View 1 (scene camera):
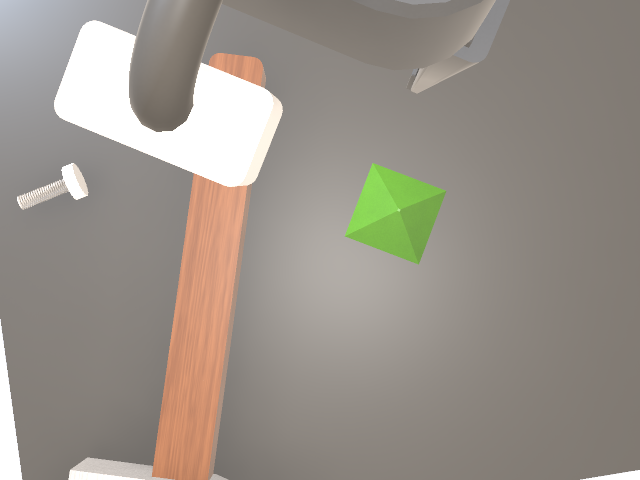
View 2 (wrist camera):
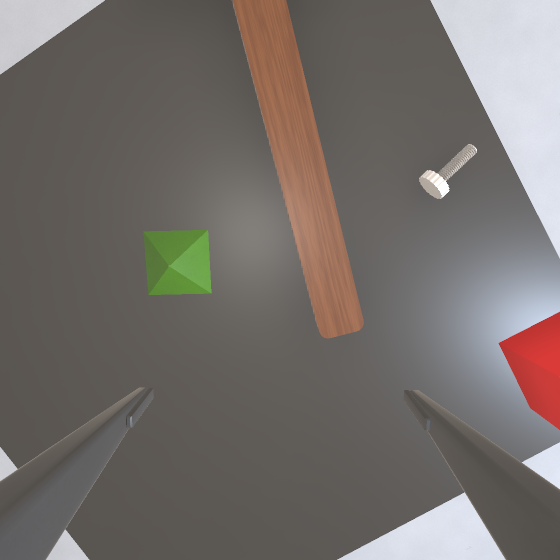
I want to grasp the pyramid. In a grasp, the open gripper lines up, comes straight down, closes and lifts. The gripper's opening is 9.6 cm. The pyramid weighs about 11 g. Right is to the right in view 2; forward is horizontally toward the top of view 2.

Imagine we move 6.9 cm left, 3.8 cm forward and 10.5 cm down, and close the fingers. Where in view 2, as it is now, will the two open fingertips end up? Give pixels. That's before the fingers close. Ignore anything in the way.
(99, 263) and (247, 265)

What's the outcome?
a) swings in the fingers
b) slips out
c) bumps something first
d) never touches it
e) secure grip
b

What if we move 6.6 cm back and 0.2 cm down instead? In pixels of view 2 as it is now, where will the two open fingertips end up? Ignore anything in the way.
(163, 540) and (393, 542)

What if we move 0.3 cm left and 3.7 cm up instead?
(100, 452) and (436, 454)

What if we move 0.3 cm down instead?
(156, 389) and (400, 391)

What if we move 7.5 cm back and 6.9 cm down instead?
(199, 459) and (359, 460)

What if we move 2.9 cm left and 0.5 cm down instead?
(84, 387) and (326, 389)

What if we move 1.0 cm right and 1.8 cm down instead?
(190, 374) and (413, 376)

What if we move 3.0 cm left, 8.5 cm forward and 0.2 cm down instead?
(60, 164) and (329, 166)

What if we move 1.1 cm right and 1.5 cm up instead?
(171, 412) and (449, 415)
